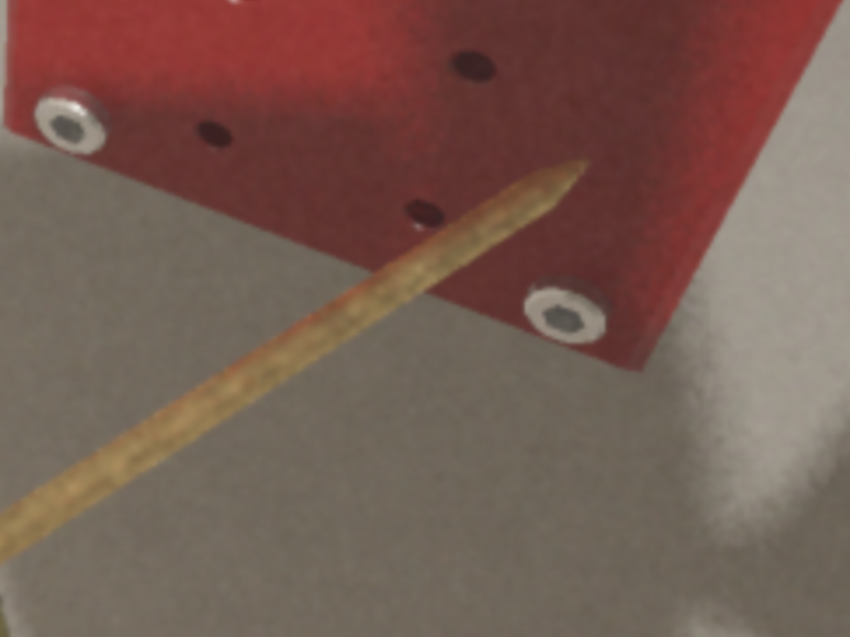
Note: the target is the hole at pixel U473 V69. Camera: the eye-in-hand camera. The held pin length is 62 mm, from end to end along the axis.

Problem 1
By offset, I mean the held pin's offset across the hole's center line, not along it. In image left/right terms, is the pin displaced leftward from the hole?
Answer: No

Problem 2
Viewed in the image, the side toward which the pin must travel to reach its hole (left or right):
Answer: Left

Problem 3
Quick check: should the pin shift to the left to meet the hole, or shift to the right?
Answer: It should shift to the left.

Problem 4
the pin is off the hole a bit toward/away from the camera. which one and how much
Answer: toward, 2.6 mm

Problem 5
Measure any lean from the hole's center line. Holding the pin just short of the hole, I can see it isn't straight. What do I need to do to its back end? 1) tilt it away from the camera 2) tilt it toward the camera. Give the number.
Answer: 2

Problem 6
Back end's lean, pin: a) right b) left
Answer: b

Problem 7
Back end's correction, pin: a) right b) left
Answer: a
